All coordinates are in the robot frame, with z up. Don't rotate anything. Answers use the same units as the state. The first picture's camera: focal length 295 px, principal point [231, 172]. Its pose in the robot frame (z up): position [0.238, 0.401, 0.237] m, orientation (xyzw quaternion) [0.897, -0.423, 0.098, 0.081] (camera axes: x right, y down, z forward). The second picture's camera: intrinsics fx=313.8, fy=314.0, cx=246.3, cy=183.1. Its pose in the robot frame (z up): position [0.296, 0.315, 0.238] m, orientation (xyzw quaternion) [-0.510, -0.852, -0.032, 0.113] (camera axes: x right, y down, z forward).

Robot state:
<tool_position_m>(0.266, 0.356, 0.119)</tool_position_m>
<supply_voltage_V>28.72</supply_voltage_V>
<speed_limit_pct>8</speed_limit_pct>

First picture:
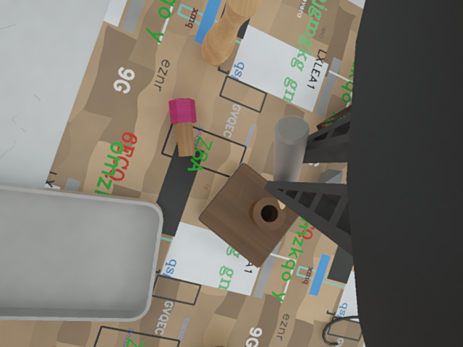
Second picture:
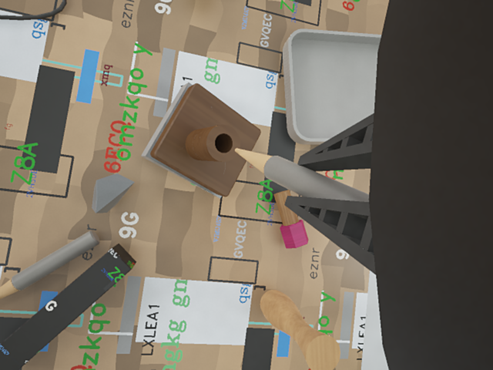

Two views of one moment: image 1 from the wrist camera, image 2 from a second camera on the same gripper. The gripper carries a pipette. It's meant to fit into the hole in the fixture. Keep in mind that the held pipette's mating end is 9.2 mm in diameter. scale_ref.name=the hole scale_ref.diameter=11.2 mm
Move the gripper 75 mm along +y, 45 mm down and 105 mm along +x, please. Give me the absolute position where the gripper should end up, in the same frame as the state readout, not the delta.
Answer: (0.371, 0.431, 0.074)
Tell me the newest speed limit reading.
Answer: 8%
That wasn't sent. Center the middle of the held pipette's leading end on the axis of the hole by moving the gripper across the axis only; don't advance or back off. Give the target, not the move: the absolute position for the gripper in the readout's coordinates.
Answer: (0.261, 0.357, 0.119)
